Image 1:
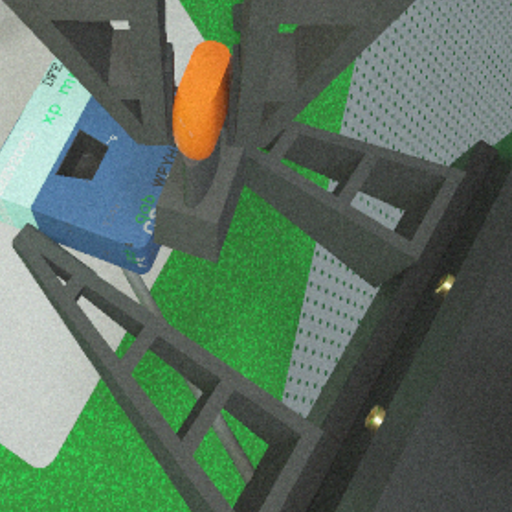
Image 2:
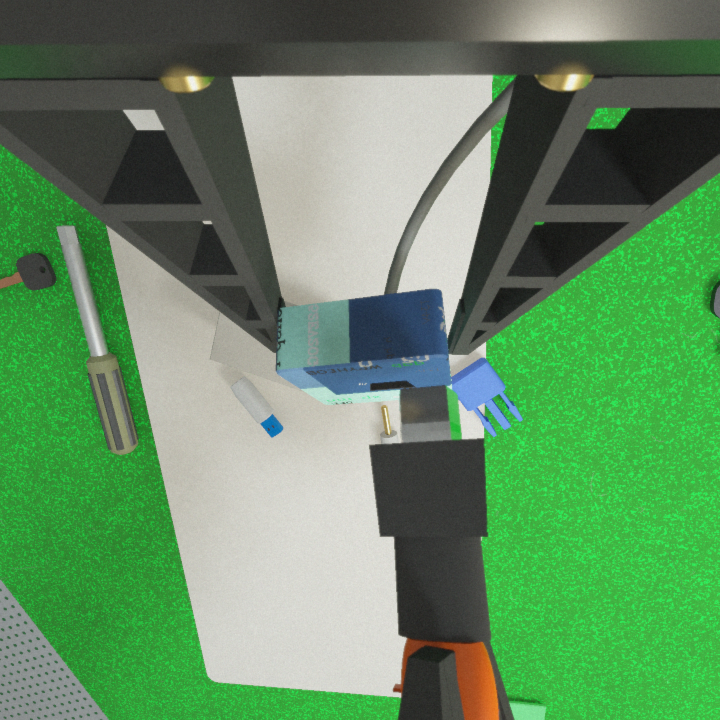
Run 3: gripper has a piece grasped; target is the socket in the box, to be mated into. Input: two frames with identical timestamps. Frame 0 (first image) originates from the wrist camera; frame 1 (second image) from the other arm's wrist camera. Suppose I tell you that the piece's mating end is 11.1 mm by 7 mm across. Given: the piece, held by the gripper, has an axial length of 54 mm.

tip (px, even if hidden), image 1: (200, 230)
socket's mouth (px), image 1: (84, 157)
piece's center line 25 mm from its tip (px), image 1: (201, 170)
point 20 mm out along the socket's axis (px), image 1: (72, 109)
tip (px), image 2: (425, 391)
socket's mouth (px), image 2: (390, 385)
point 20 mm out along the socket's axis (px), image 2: (394, 463)
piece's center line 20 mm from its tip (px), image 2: (433, 508)
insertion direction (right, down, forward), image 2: [-0.03, -0.95, 0.30]
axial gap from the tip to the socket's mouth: 10 mm
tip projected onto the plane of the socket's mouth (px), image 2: (421, 340)
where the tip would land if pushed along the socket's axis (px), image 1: (199, 249)

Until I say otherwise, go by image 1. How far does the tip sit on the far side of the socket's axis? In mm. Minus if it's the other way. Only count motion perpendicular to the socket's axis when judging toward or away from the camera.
-26

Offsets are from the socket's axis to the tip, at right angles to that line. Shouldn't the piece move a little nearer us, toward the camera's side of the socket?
No

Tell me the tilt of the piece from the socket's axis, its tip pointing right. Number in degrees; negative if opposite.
0.0

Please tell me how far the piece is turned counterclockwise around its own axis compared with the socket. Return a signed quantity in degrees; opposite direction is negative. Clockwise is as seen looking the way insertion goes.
+2.5

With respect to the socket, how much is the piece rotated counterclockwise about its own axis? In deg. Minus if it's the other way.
+2.5

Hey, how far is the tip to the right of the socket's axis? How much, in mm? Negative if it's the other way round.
+22

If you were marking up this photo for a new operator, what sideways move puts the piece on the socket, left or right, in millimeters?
Left, 22 mm

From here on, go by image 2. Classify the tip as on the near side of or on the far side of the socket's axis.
near side

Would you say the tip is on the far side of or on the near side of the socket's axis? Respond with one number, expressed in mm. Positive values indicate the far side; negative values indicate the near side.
-33
